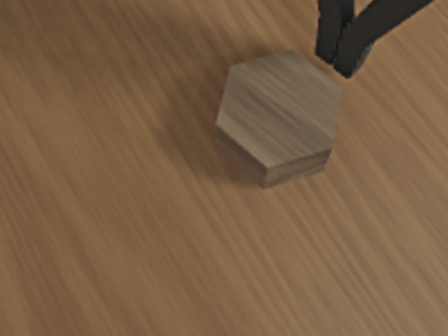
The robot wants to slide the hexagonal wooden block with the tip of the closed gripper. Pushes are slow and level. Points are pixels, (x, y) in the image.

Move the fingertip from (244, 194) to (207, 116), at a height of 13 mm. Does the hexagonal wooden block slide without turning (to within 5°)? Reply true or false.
false
